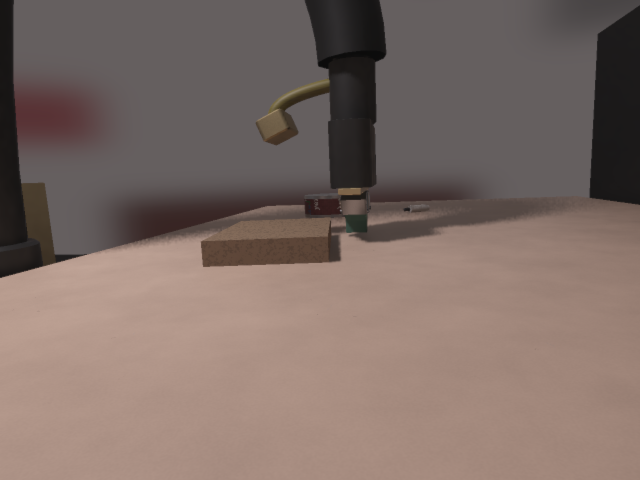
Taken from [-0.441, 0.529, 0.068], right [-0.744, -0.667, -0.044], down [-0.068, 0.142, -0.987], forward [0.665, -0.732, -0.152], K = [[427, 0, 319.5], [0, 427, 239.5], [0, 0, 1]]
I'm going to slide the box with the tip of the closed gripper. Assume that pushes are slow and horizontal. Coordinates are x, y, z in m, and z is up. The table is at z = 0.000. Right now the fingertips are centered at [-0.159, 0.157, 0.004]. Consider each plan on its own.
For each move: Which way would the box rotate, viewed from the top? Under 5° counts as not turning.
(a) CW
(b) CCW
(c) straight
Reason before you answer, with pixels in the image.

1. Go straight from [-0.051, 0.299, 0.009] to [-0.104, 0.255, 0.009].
Center of mass: [277, 238]
Path: [189, 238] to [255, 236]
Looking along the push, its line passes 0.026 m left of the center of mass.
Pushing on the left turns it clockwise.
Answer: a

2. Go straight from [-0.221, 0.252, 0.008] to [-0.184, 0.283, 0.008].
Center of mass: [277, 238]
Path: [348, 245] to [290, 247]
Looking along the push, its line passes 0.046 m left of the center of mass.
Pushing on the left turns it clockwise.
Answer: a

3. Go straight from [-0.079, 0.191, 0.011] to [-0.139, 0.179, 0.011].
Center of mass: [277, 238]
Path: [284, 226] to [329, 227]
Looking along the push, its line passes 0.078 m left of the center of mass.
Pushing on the left turns it clockwise.
Answer: a

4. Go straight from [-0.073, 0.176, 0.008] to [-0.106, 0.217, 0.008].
Center of mass: [277, 238]
Path: [289, 227] to [284, 233]
The line of the push goes through the center of mass.
That leaves almost no lever to turn it.
Answer: c

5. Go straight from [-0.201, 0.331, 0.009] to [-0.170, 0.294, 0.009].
Center of mass: [277, 238]
Path: [259, 258] to [269, 247]
The line of the push goes through the center of mass.
That leaves almost no lever to turn it.
Answer: c
